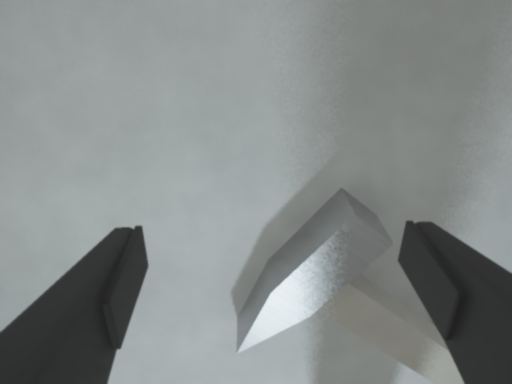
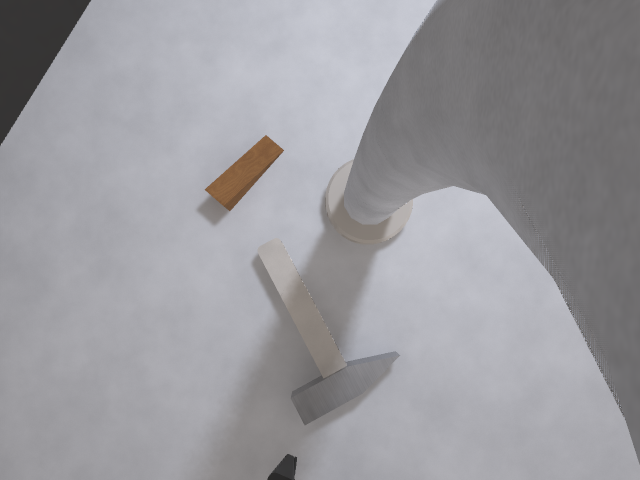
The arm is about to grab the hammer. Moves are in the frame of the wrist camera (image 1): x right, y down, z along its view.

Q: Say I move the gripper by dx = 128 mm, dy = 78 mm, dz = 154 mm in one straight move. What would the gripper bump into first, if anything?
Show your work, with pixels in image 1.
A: Path of the gripper's tip: [274, 243] to [437, 321]
Height above the table: 80 mm to -15 mm
After 117 mm, a finger hits the hammer at [312, 312].
Answer: The hammer
